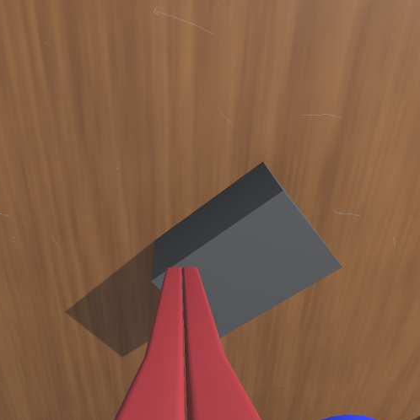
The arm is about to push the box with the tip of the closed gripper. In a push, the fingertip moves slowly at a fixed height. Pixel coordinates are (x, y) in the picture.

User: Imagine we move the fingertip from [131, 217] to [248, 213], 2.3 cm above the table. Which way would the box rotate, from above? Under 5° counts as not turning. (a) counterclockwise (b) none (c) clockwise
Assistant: c

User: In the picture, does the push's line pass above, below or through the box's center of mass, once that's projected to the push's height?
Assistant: Above it
